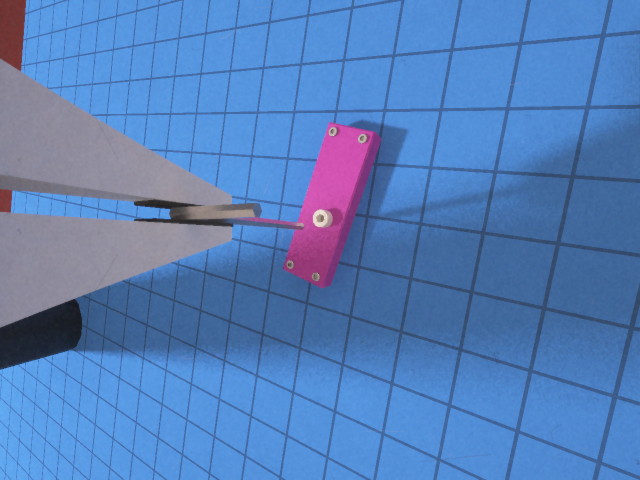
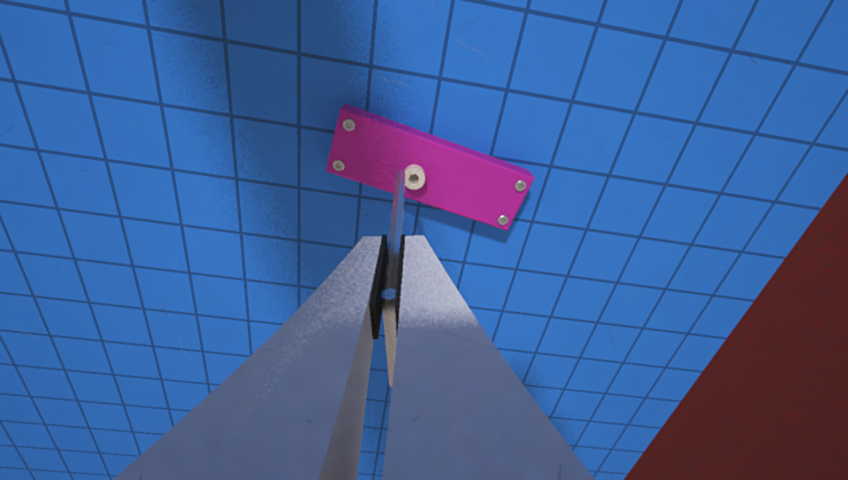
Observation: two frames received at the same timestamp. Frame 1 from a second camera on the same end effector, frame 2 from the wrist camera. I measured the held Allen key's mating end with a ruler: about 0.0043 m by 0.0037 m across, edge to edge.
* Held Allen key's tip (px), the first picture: (301, 226)
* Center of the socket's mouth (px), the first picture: (320, 218)
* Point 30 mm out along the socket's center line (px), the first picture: (293, 214)
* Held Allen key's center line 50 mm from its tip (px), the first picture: (245, 220)
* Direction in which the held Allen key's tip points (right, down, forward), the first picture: [0.40, 0.01, 0.92]
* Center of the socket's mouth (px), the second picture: (414, 179)
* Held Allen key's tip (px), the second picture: (401, 174)
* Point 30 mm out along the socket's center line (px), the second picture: (413, 204)
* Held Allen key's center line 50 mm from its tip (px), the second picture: (396, 232)
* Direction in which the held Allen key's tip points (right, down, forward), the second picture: [-0.02, -0.51, 0.86]
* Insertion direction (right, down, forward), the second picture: [-0.01, -0.47, 0.88]
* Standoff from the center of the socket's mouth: 11.2 mm
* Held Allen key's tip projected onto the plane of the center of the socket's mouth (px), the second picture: (402, 166)
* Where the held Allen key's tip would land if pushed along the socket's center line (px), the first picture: (310, 227)

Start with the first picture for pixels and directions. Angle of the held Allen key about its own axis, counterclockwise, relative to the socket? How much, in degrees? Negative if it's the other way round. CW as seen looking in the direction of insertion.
+20

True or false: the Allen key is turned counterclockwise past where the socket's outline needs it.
True

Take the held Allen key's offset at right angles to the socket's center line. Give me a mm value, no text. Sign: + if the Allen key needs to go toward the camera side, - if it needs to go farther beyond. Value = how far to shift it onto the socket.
5.6

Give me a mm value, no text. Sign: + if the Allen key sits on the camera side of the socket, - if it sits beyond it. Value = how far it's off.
-5.6

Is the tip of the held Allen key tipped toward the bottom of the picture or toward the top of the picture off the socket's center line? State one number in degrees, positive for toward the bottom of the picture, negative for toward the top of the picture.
+1

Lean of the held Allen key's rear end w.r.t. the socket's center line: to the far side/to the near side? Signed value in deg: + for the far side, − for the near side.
-3
